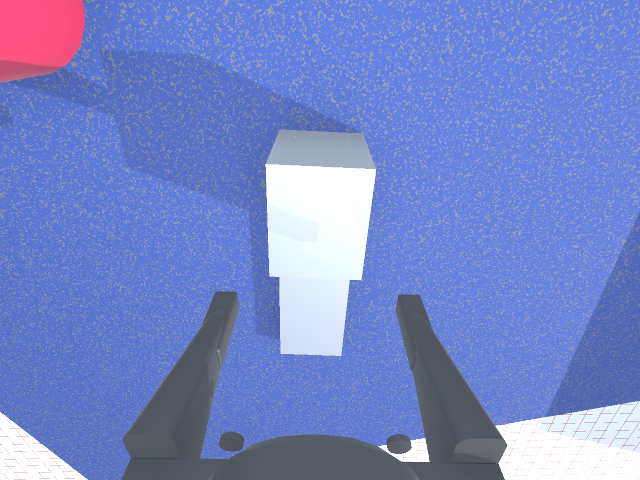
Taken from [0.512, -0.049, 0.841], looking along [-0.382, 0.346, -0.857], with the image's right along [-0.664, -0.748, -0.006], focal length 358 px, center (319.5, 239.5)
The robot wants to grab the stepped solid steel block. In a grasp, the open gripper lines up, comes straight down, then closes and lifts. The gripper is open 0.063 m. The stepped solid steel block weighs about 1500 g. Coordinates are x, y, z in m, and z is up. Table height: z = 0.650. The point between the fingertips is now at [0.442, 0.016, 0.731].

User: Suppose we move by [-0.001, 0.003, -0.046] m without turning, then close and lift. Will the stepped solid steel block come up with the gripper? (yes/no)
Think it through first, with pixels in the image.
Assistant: Open fingertips: [254, 246] and [376, 248]
Their height above the table: 0.035 m
Way in: clear.
The fingers overlap it by 0.019 m from their tips.
Width at the pads: 0.043 m
Once gripped, the pads press on it head-on.
Weight: about 1500 g
Center of mass: [316, 234], 0.002 m horizontally from the middle of where it's gripped
The pads can hold that.
Answer: yes

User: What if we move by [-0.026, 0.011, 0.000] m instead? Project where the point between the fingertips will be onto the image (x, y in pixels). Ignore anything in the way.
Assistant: [337, 348]

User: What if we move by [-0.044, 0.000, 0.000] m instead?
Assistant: [383, 358]

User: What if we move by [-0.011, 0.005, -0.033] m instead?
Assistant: [326, 275]

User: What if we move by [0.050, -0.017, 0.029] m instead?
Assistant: [236, 233]

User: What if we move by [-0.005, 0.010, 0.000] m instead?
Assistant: [307, 320]

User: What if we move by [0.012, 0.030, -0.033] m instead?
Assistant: [256, 274]

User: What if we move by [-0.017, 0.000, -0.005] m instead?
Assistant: [344, 316]

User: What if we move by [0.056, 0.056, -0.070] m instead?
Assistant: [177, 211]
